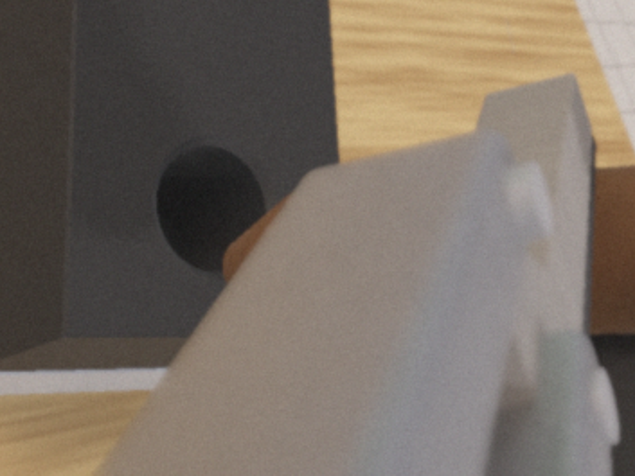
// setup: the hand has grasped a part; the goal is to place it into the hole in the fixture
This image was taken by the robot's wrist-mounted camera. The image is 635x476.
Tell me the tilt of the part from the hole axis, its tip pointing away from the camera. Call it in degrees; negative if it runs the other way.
-11

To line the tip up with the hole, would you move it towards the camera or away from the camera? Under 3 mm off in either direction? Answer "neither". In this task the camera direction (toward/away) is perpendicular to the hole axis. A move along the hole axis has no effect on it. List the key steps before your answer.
Tip at (238, 265), hole at (218, 205)
Gap along the axis ≈ 15.0 mm
Pushed straight in, it lands at (166, 291)
Its miss has a component of 76.0 px towards the camera
Scale that way ≈ 6.74 px/mm
Offset = 76.0 / 6.74 = 11.3 mm
Answer: away

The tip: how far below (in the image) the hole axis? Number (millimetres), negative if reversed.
+7.8

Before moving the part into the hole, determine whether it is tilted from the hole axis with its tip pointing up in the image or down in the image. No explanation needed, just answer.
up

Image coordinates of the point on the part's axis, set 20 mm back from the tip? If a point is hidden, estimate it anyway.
(380, 259)

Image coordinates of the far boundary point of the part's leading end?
(253, 257)

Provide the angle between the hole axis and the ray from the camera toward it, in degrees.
37

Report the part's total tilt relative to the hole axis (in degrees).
17
